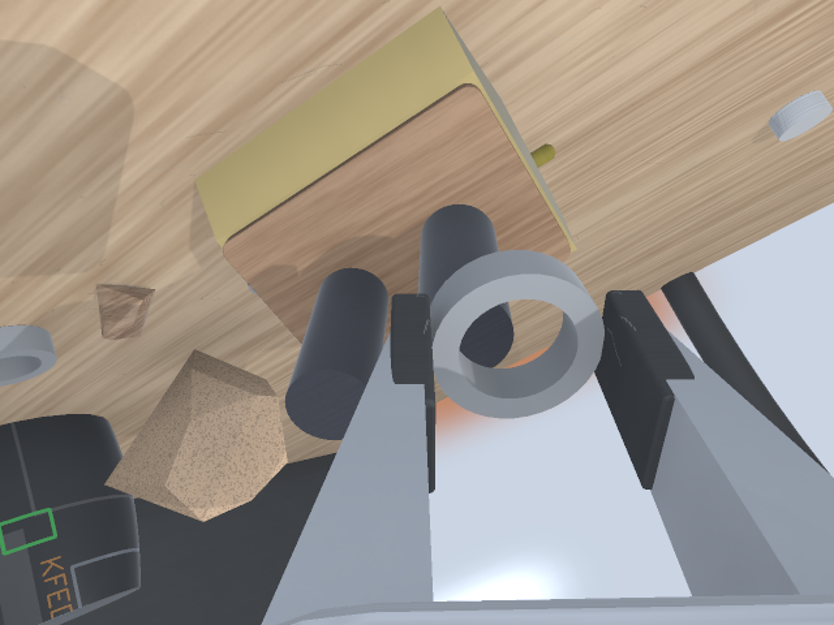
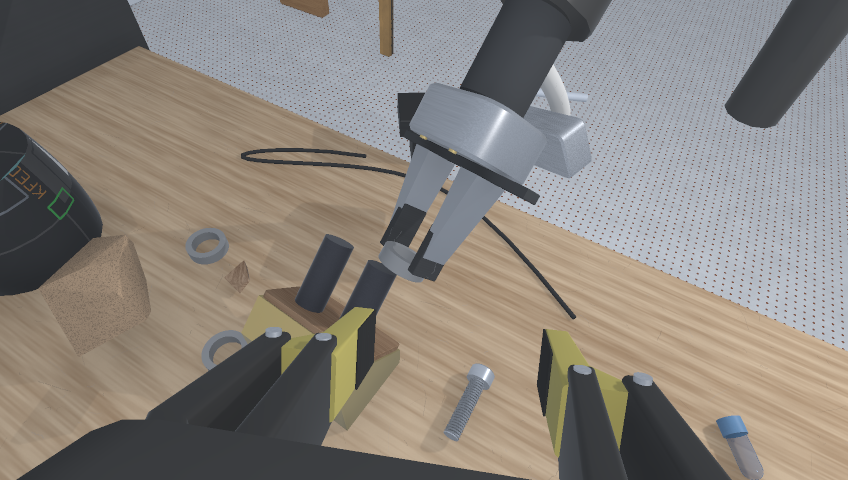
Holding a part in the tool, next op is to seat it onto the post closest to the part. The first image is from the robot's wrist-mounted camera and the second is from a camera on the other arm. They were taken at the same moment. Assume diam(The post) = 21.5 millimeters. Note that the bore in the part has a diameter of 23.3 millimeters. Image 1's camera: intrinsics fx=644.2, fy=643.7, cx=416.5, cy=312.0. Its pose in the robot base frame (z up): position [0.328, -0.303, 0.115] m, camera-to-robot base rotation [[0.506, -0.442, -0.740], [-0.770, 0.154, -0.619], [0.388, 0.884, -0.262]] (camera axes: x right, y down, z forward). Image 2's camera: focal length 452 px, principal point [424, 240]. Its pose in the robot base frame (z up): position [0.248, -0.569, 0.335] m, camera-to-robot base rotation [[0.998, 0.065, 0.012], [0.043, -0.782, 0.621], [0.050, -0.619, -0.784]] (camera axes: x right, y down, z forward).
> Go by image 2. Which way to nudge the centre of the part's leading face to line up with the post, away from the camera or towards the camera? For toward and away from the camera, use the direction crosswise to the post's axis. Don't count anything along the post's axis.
Away

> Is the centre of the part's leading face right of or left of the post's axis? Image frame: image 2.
Right

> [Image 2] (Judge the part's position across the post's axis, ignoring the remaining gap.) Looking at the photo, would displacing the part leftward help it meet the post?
Yes

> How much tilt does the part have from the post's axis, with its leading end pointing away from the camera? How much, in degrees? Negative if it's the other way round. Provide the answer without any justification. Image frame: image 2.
+5

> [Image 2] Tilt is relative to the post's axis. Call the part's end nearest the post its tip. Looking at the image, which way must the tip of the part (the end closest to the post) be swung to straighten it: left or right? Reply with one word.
right
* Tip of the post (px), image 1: [464, 336]
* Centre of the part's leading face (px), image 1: [507, 322]
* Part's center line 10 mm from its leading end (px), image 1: [518, 350]
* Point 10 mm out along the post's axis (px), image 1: [466, 363]
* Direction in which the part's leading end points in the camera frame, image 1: [-0.09, -0.52, 0.85]
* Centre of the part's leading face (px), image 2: [400, 267]
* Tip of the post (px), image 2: [382, 267]
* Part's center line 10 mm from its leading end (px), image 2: [408, 255]
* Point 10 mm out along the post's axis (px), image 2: [389, 254]
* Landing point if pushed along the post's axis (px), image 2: [396, 275]
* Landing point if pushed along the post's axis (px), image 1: [504, 308]
